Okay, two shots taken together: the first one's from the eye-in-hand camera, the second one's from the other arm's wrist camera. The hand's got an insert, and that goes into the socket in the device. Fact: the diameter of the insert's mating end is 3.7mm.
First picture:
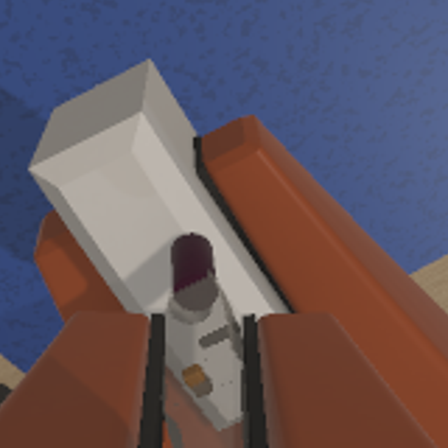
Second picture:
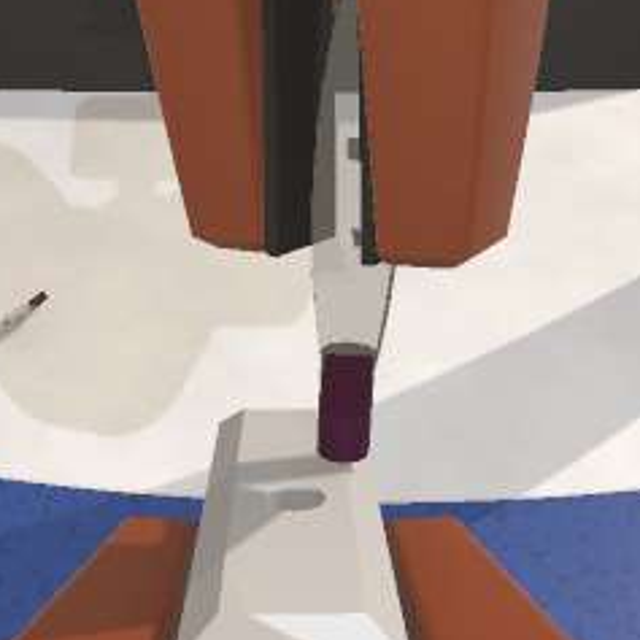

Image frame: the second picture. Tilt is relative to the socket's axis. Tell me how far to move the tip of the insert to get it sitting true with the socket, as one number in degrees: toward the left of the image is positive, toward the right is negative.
-2°
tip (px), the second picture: [342, 452]

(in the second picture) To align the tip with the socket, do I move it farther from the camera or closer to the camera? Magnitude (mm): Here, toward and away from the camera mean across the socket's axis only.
5.9 mm closer
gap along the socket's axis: 0.7 mm
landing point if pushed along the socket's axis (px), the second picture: [342, 461]
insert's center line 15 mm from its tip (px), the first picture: [200, 338]

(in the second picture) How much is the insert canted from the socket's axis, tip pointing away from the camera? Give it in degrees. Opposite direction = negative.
+1
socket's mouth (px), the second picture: [294, 497]
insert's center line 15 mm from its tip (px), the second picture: [353, 252]
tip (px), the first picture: [191, 249]
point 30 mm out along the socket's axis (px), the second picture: [294, 39]
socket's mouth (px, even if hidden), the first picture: [190, 306]
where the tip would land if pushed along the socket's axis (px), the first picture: [191, 246]
